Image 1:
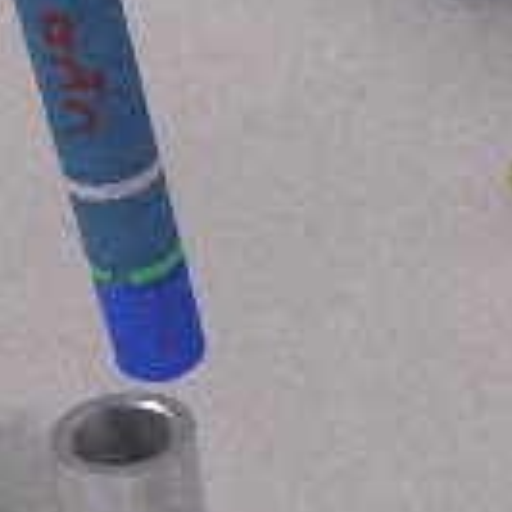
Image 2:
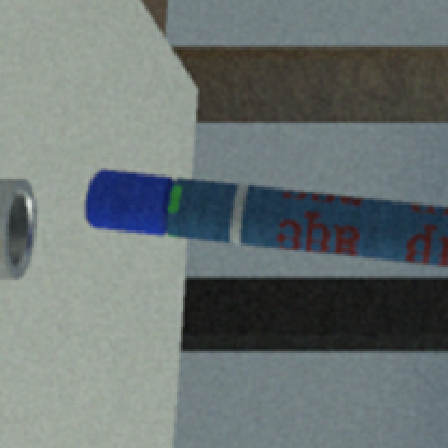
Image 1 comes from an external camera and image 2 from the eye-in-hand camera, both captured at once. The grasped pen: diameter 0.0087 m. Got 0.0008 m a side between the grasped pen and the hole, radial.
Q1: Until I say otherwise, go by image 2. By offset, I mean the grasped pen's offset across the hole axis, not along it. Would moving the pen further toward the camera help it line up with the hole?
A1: Yes
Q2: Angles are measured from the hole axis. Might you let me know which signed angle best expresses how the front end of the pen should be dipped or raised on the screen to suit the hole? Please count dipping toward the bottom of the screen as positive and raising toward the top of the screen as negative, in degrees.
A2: +6.1°
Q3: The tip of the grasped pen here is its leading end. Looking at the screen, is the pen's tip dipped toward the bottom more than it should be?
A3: No
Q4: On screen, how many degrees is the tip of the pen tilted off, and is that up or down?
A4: 6.1°, up
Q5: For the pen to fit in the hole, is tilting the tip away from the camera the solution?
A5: Yes
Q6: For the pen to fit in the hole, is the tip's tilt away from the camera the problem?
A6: No
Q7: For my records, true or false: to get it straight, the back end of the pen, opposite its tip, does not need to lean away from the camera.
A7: True
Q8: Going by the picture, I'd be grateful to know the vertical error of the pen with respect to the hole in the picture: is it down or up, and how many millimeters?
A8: Up, 4 mm
